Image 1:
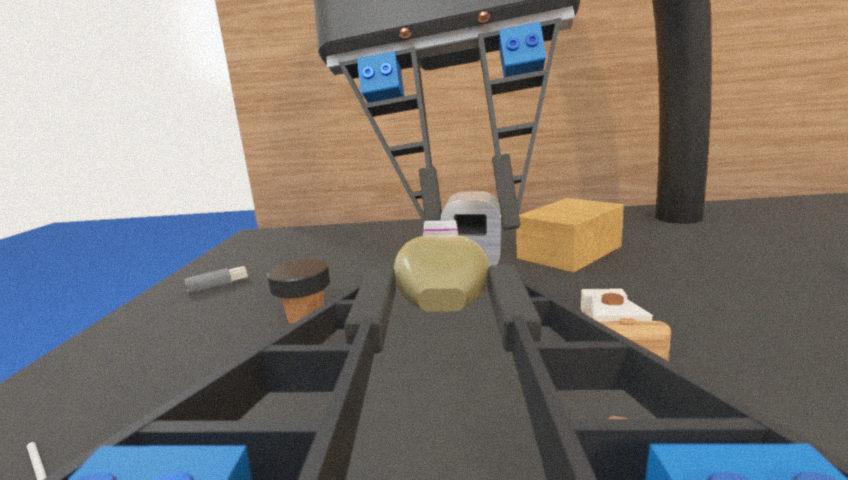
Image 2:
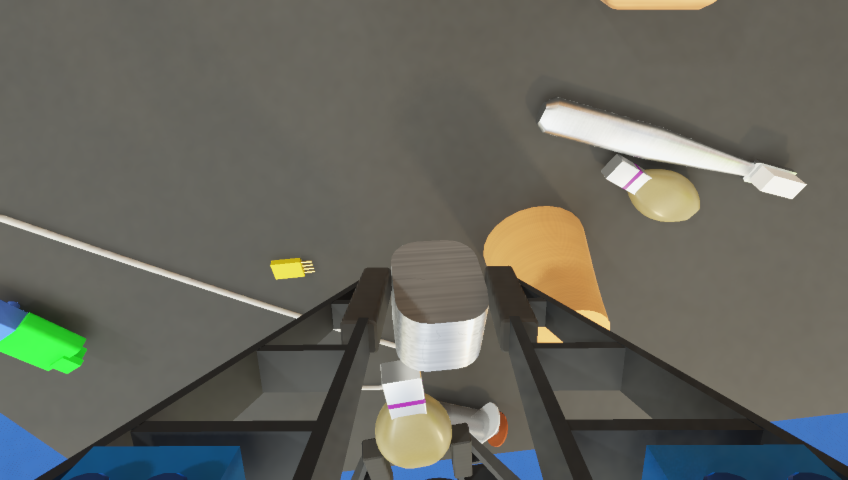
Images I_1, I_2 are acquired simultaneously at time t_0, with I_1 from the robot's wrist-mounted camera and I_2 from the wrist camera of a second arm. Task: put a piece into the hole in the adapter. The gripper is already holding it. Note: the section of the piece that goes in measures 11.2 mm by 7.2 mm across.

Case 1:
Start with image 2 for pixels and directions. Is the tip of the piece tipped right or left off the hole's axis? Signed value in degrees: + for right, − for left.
-7
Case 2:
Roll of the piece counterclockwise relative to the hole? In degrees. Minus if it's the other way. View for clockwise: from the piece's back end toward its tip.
0
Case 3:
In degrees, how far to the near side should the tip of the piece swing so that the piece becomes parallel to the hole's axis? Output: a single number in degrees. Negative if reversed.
-1
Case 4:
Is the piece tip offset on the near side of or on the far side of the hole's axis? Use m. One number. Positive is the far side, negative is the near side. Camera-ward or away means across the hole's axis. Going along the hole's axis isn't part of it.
-0.0024
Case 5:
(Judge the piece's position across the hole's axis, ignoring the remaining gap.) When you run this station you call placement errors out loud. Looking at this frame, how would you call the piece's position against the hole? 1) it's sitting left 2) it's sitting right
1
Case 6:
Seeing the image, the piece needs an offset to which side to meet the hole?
The right
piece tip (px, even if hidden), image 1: (440, 230)
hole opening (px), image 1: (470, 224)
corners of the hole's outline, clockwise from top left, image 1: (455, 215), (485, 215), (485, 234), (455, 234)
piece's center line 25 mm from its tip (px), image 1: (440, 252)
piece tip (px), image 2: (400, 370)
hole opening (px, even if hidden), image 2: (437, 340)
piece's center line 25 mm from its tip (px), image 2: (409, 413)
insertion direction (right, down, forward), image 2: [0.03, -0.76, -0.65]
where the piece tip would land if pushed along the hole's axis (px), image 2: (400, 346)
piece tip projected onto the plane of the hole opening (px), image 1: (443, 222)
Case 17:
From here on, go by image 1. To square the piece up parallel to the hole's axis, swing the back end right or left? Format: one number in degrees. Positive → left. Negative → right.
7
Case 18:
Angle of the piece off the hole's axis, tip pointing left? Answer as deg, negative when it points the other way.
7
